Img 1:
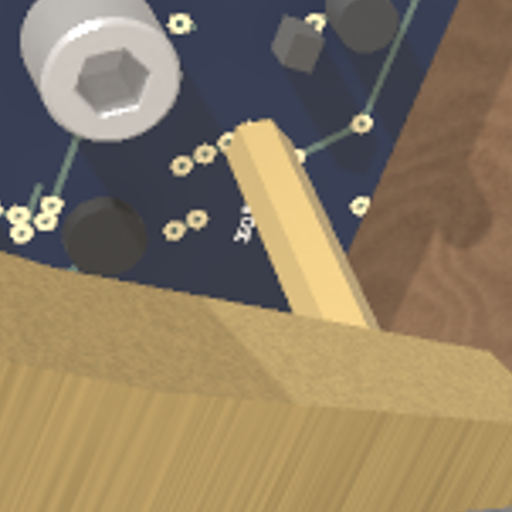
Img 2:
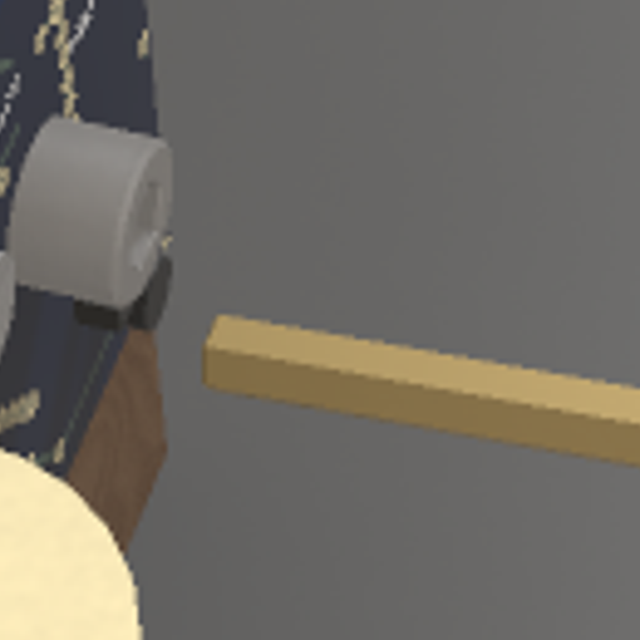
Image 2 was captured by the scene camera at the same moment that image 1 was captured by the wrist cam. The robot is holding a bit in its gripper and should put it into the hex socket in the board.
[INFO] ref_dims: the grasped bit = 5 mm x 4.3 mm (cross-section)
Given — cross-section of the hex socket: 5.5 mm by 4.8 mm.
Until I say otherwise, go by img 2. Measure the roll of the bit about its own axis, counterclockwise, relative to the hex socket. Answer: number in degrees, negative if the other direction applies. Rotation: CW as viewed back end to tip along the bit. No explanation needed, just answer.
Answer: -1
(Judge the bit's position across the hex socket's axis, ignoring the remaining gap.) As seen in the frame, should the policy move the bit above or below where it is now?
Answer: Above
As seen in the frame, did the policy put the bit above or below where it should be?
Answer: Below
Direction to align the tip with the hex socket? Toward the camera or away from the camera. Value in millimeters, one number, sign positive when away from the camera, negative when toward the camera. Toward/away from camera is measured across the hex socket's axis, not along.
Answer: -8.4
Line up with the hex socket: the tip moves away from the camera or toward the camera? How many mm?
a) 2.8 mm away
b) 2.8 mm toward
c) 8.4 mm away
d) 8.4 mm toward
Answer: d
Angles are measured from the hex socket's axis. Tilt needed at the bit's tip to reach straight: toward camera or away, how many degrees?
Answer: Toward, 4°
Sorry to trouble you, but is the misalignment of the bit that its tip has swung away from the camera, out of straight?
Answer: Yes
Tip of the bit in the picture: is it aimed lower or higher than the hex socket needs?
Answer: lower
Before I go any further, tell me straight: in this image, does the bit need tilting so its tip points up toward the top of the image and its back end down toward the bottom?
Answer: Yes
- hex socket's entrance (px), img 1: (113, 82)
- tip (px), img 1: (257, 145)
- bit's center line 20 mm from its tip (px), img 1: (319, 282)
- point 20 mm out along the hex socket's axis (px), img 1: (187, 222)
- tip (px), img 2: (212, 352)
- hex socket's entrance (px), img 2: (146, 224)
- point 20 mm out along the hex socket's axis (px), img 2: (464, 296)
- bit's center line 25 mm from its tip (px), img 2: (602, 422)
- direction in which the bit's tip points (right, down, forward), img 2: [-0.96, -0.10, 0.26]
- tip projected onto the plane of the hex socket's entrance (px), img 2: (154, 338)
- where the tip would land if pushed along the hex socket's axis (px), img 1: (243, 121)
